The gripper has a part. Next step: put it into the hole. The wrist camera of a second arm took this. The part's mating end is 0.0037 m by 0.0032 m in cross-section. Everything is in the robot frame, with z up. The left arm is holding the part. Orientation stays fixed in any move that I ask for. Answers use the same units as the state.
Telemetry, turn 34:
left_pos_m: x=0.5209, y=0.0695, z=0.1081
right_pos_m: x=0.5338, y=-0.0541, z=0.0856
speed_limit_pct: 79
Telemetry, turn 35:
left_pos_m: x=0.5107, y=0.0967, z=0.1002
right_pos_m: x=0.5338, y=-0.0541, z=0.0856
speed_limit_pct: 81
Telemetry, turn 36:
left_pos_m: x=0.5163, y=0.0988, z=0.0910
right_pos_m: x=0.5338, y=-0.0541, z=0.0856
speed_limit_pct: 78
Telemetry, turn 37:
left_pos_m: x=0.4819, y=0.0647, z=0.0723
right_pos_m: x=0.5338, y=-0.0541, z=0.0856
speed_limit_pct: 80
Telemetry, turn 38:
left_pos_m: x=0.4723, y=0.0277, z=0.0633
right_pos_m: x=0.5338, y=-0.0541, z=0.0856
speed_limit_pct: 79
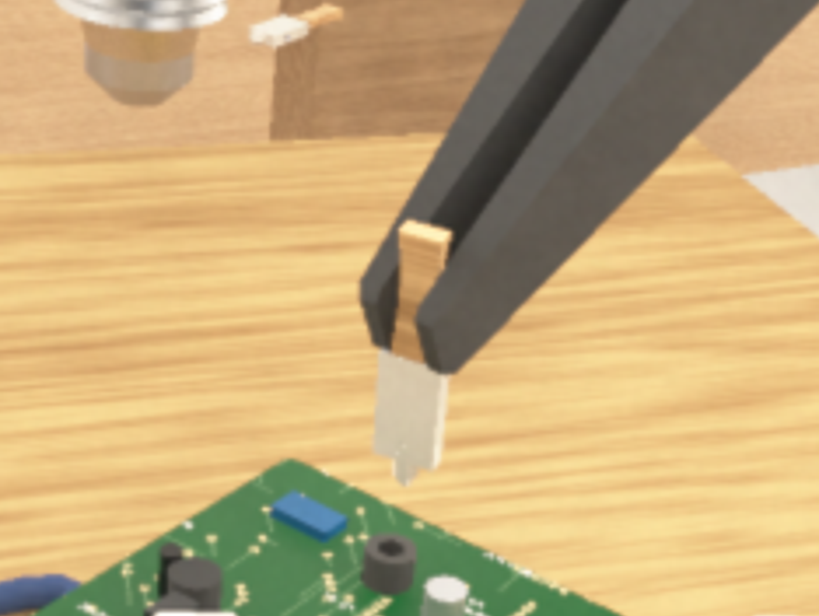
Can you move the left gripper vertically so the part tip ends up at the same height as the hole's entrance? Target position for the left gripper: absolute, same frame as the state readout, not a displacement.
x=0.4723, y=0.0277, z=0.0527
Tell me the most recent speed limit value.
79%
